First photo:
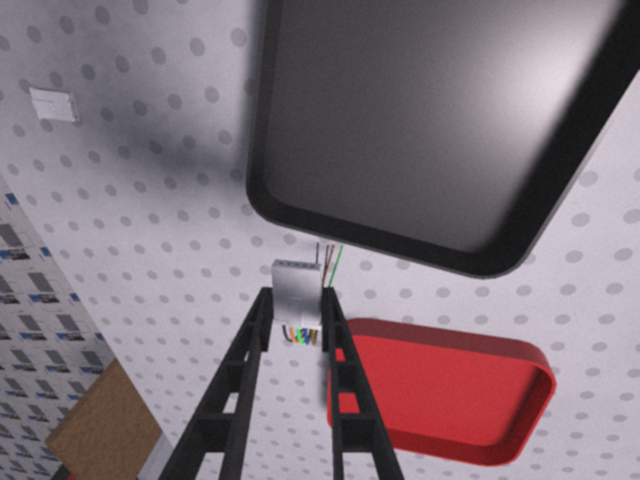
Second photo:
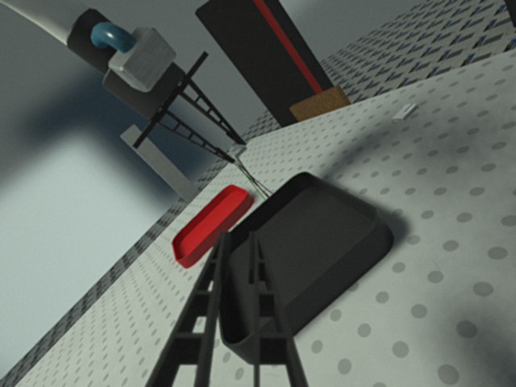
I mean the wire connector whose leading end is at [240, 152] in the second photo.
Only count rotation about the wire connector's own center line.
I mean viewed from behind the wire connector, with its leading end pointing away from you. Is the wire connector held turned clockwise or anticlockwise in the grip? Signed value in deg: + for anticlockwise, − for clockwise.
11
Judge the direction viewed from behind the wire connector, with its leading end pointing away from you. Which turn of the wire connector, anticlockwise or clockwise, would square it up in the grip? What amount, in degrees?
Clockwise, 11 degrees
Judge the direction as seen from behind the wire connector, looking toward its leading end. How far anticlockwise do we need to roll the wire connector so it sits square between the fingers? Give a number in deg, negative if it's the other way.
-11
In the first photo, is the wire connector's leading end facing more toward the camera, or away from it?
Toward
